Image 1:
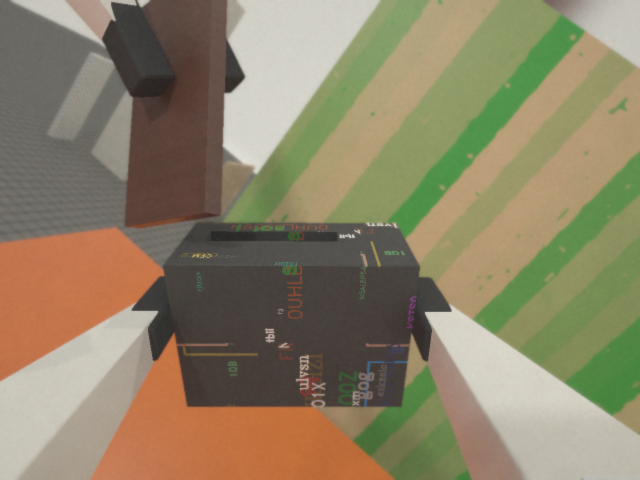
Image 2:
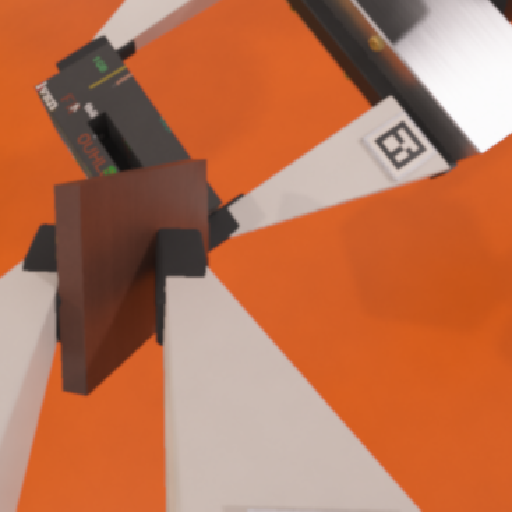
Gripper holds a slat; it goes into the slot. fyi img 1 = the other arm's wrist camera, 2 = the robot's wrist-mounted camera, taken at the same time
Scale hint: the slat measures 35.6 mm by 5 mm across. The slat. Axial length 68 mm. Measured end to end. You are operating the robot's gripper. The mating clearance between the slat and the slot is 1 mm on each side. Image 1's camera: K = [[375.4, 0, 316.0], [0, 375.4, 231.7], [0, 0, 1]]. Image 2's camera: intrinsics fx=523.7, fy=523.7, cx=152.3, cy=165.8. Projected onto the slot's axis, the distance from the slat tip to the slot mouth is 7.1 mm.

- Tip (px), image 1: (168, 221)
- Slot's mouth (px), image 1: (272, 236)
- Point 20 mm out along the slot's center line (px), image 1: (270, 167)
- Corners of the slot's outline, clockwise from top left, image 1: (210, 231), (337, 231), (338, 241), (204, 240)
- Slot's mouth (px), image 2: (129, 165)
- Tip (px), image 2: (200, 221)
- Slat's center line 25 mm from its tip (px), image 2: (167, 238)
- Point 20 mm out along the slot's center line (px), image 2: (127, 147)
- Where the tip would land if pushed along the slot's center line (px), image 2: (197, 224)
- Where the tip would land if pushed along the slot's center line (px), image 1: (172, 246)
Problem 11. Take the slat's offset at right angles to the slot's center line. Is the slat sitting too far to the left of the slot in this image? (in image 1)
Yes
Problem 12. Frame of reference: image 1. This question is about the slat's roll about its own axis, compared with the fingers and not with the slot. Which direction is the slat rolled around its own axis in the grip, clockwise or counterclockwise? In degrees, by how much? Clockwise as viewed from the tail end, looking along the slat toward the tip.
4° counterclockwise
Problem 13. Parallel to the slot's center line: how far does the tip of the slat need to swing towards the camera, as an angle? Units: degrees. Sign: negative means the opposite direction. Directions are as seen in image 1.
-30
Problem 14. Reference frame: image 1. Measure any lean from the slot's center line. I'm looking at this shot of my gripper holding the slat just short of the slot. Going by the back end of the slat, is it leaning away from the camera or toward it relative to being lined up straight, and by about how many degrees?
Away from the camera, 30°
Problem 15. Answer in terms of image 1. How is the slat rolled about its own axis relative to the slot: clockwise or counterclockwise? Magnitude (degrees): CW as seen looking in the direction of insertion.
36° clockwise
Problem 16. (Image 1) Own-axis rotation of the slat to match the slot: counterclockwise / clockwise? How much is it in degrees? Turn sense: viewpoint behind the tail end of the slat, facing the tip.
36° counterclockwise
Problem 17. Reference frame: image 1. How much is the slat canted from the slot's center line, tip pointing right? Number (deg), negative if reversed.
-7
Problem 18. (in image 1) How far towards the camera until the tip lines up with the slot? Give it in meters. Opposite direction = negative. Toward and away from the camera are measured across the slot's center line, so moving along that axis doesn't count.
-0.0002
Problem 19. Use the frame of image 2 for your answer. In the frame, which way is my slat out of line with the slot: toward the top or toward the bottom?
bottom
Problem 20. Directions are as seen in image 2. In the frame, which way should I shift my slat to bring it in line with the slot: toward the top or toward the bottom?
top
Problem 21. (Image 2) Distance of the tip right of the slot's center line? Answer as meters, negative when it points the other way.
0.0206
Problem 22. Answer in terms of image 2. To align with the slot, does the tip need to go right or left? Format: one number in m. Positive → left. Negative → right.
0.0206
